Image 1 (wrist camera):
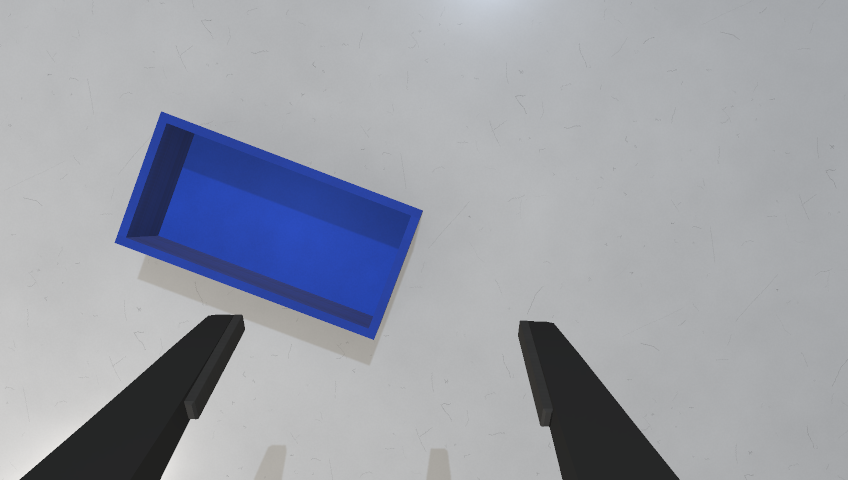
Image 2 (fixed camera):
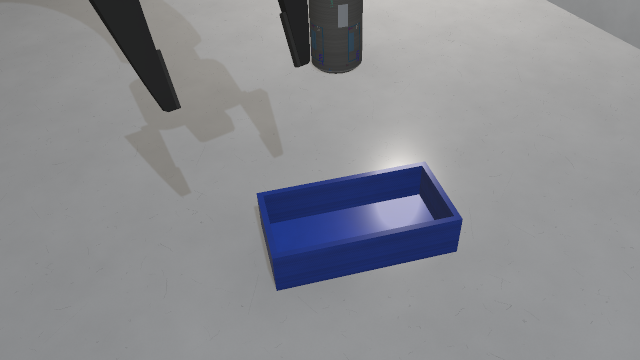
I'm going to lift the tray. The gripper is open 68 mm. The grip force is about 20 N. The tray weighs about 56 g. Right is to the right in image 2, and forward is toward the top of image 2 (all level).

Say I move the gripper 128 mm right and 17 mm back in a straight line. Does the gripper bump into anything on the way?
No.
